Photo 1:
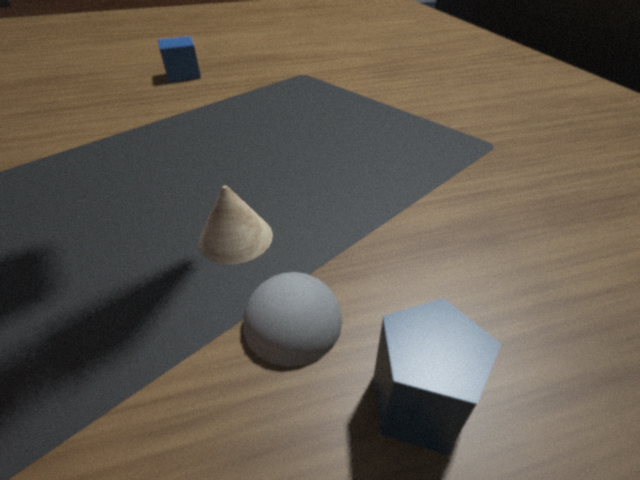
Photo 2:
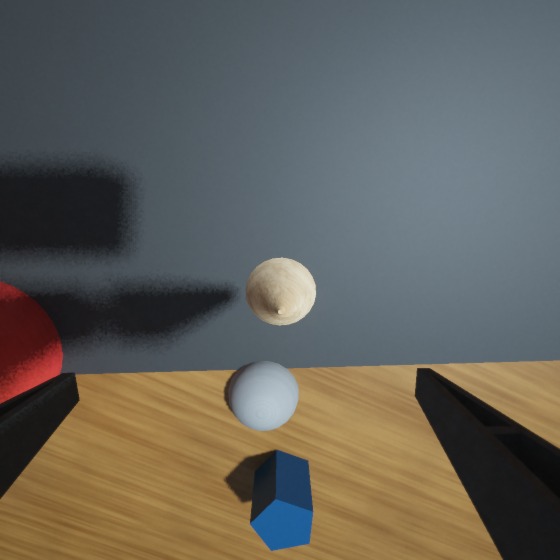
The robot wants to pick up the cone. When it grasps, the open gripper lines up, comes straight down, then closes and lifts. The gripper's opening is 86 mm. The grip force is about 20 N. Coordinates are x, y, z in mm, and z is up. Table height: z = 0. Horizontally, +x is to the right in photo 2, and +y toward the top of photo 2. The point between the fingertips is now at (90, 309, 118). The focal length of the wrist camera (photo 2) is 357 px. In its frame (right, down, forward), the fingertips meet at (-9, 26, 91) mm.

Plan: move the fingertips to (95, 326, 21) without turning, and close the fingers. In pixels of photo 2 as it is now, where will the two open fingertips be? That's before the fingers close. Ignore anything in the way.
(189, 254) and (358, 251)

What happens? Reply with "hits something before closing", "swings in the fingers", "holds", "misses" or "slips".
misses
